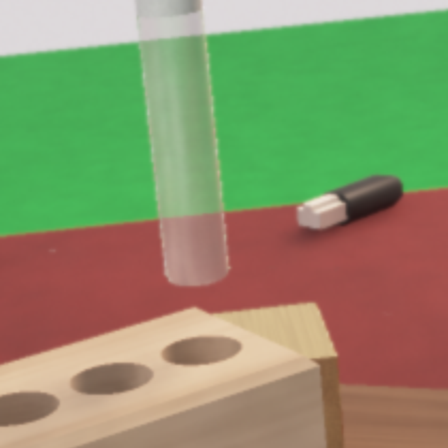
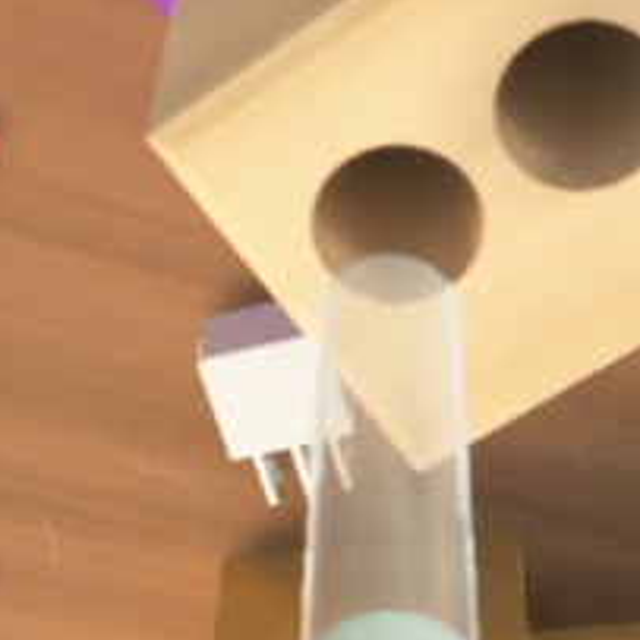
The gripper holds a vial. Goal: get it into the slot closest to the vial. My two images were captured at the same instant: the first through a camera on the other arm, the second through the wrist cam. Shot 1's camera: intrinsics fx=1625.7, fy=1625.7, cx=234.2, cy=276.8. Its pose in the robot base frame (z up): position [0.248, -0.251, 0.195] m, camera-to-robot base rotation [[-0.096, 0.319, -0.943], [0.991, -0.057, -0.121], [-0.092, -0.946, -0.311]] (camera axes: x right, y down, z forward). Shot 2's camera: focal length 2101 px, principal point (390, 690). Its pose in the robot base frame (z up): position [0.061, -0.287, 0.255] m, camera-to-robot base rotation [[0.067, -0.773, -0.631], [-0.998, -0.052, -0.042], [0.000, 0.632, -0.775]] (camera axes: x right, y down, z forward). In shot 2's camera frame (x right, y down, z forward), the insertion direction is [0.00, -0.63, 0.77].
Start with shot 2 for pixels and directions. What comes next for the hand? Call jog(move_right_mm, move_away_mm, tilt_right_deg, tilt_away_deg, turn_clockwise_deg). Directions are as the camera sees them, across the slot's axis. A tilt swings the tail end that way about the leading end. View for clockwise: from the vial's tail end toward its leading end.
jog(0.7, -0.6, 0, 0, 0)
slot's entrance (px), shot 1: (201, 350)
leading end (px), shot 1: (197, 276)
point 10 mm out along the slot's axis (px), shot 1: (195, 297)
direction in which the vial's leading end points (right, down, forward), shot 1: [0.09, 0.95, 0.31]
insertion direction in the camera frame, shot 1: [0.09, 0.95, 0.31]
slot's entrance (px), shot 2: (397, 225)
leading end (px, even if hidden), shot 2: (389, 312)
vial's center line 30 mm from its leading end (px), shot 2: (389, 528)
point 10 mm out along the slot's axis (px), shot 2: (397, 283)
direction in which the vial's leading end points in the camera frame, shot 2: [0.00, -0.63, 0.78]
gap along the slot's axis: 13.6 mm
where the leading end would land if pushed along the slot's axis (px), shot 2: (389, 232)
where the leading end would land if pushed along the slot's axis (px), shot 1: (205, 348)
